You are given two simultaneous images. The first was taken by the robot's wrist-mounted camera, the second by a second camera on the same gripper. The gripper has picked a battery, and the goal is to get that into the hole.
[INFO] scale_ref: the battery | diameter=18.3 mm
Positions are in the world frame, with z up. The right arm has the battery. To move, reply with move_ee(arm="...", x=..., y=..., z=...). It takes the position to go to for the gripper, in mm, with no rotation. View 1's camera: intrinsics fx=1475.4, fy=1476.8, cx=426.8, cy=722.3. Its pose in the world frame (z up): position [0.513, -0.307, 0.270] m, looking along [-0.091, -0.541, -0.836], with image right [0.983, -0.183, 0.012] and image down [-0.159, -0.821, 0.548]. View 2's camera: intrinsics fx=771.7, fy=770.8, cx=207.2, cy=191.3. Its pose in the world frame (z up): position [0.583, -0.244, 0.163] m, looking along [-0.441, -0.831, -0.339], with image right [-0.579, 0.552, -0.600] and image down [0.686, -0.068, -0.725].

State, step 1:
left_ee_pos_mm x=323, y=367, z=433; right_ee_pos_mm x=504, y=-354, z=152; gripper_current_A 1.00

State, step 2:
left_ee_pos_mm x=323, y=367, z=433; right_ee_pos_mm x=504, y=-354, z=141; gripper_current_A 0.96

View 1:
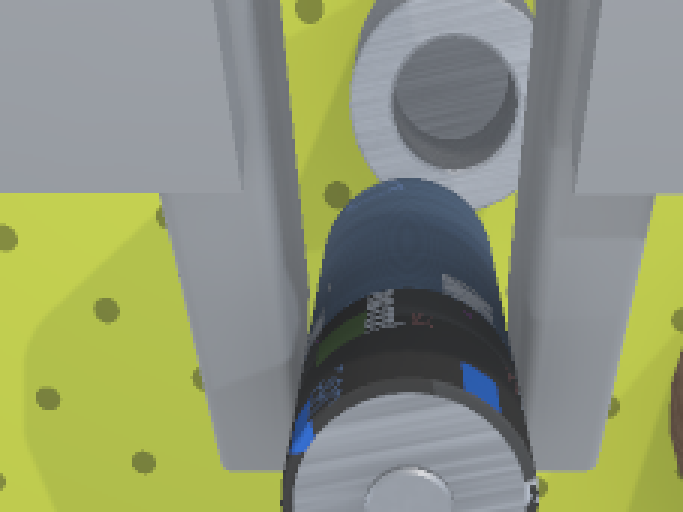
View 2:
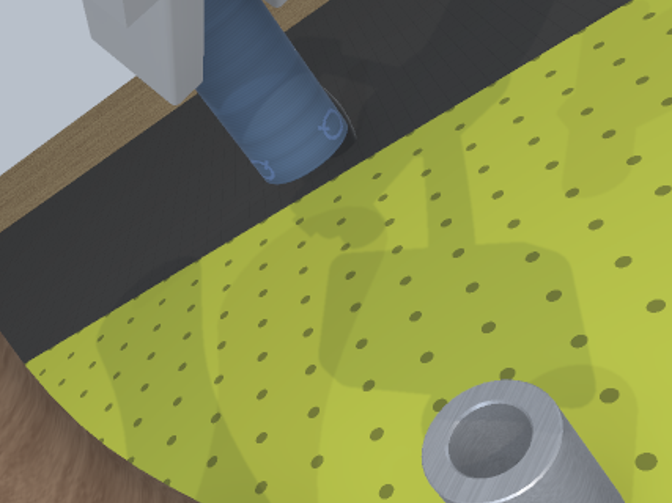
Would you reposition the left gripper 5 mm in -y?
move_ee(arm="left", x=323, y=362, z=433)
